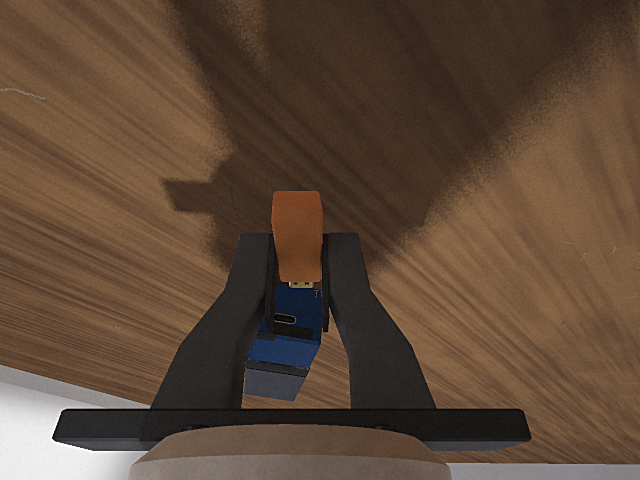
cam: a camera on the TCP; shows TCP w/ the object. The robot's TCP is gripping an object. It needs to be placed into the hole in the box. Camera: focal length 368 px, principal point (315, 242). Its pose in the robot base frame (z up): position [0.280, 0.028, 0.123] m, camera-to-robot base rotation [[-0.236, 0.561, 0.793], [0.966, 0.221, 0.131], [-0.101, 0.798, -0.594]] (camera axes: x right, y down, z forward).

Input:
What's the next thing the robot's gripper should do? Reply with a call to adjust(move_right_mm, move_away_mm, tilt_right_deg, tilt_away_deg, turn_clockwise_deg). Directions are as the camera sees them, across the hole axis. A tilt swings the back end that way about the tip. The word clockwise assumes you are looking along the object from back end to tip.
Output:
adjust(-2.9, -1.6, 9, 2, 6)
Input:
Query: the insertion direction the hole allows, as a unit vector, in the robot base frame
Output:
[1.00, 0.07, 0.00]
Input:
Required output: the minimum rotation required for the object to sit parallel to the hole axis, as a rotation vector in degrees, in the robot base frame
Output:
[0, -1, -10]
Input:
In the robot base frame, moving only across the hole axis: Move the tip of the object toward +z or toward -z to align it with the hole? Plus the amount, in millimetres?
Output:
1.3 mm +z
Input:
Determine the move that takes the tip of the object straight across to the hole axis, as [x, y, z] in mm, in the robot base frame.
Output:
[0.2, -3.0, 1.3]
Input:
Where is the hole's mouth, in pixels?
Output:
(284, 318)
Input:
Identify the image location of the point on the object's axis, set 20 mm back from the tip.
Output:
(299, 251)
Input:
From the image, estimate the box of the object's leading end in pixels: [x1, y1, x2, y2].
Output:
[289, 281, 313, 288]
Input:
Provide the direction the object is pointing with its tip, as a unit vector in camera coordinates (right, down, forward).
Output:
[0.00, 0.58, 0.81]
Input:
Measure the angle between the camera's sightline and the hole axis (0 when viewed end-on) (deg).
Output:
24.3
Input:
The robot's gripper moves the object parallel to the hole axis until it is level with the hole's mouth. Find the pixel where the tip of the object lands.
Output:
(292, 316)
